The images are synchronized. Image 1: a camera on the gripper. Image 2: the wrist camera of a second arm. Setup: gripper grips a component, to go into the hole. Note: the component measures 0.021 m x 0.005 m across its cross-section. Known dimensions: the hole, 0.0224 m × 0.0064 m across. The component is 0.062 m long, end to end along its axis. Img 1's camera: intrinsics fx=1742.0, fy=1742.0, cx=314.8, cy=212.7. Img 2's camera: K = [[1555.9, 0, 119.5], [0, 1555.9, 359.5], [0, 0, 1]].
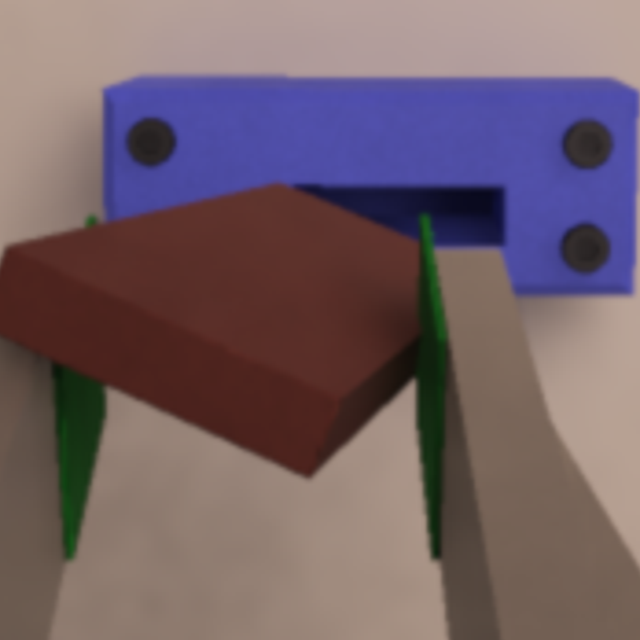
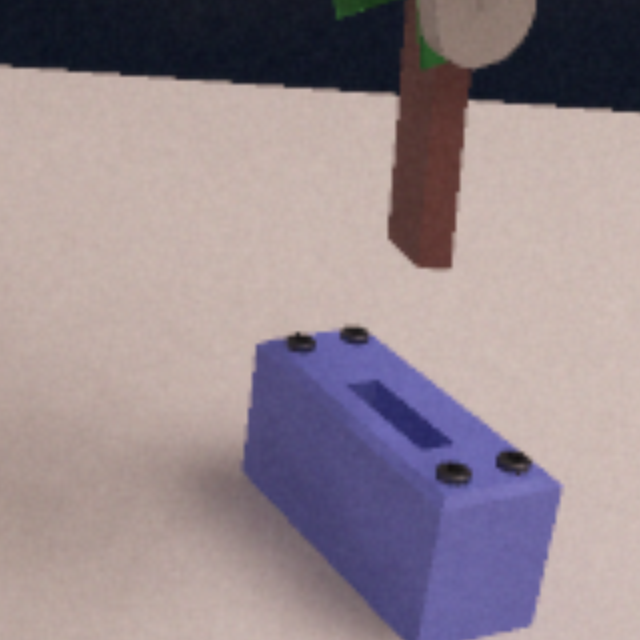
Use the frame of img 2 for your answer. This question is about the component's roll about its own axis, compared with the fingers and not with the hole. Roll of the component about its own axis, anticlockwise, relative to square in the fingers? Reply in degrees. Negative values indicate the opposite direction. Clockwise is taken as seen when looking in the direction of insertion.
-22
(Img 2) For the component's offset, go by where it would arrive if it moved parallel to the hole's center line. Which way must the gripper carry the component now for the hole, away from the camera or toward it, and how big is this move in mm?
Toward the camera, 1.6 mm.
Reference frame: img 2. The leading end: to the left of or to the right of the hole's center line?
left
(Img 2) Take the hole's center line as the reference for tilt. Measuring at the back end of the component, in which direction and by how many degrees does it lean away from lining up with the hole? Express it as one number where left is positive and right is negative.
+4°
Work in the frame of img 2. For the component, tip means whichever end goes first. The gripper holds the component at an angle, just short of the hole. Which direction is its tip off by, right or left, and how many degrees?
Right, 4 degrees
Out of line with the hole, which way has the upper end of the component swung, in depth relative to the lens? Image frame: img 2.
Away from the lens
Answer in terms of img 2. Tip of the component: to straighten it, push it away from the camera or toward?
Away
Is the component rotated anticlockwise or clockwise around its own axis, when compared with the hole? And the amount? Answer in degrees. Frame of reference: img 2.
clockwise, 22°
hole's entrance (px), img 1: [398, 215]
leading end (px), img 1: [375, 252]
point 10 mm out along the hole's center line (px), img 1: [397, 228]
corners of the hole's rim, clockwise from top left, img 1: [291, 184], [505, 186], [504, 246], [291, 244]
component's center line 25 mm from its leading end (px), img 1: [309, 284]
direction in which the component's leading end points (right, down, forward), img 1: [0.23, -0.08, 0.97]
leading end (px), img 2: [417, 254]
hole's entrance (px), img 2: [398, 413]
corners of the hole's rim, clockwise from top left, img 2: [344, 385], [377, 379], [456, 444], [421, 450]
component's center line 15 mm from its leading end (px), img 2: [426, 155]
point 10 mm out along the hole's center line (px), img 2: [407, 357]
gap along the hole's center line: 26.7 mm
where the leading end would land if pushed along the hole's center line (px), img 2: [393, 408]
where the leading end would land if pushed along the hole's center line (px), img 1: [380, 213]
